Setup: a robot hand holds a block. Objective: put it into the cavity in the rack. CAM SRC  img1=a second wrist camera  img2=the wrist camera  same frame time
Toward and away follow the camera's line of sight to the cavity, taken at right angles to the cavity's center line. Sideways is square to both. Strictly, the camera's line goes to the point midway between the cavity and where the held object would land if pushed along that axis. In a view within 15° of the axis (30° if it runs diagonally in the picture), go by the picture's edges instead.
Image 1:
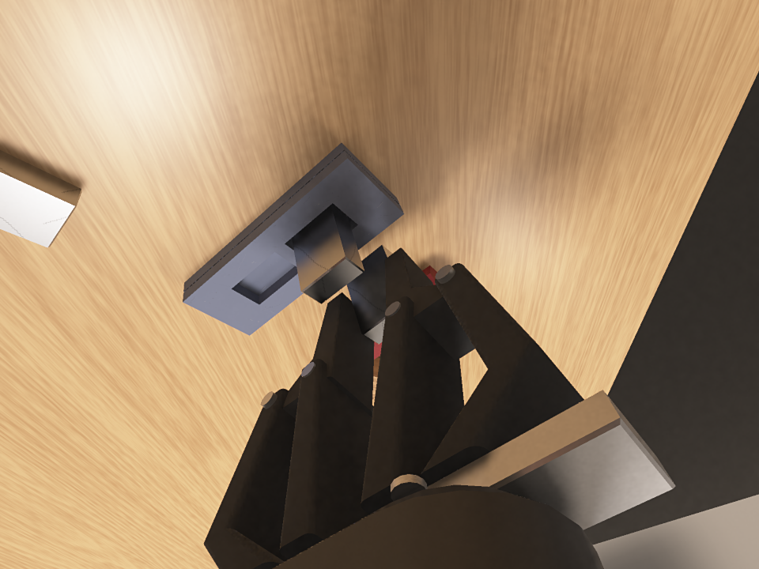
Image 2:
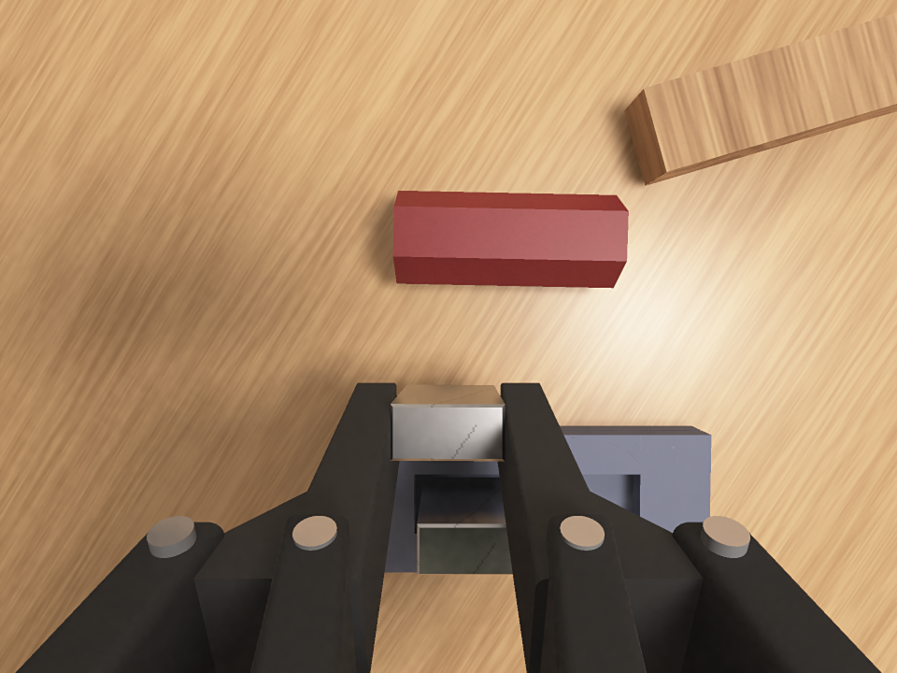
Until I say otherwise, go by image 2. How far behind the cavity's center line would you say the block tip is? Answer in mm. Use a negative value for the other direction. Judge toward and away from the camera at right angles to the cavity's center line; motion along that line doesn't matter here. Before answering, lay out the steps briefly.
Image 2: tip at (450, 406), cavity at (588, 504)
Image 1: tip at (370, 265), cavity at (266, 279)
Let g be the gap along the axis, d the offset away from image 2's camera, and s the offset to the right in image 2
s ≈ -16.3 mm
In image 2 it looks -30.5 mm out along the axis: 0.39 g + 0.91 d + 0.15 s = -30.5
In image 1 it looks -1.8 mm out along the axis: 0.68 g - 0.24 d + 0.69 s = -1.8
Solving: g = 2.6 mm, d = -32.0 mm
So: -32.0

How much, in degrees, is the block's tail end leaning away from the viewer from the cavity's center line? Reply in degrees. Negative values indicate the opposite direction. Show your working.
Tip at (450, 406)
20 mm back along its center line: (448, 423)
If it were straight, that would be at (450, 425)
The difference has a component of 2.9 px toward the viewer
At about 5.92 px/mm, that's 2.9 / 5.92 = 0.5 mm
Its tail end leans asin(0.5 / 20) = 1° that way, so its tip points away from the viewer
So: -1
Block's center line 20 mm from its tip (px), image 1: (385, 305)
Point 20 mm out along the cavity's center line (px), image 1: (270, 322)
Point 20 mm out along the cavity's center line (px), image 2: (617, 543)
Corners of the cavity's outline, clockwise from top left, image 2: (538, 474), (640, 474), (639, 533), (537, 533)
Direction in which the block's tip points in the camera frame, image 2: [0.02, -0.02, 1.00]
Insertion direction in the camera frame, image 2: [0.00, -0.04, 1.00]
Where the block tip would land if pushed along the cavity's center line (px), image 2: (450, 404)
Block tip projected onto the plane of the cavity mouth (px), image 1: (368, 260)

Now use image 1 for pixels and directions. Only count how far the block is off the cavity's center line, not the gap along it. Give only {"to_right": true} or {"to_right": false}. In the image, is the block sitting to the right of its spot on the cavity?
{"to_right": true}

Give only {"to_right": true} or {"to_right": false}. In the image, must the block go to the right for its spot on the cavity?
{"to_right": false}
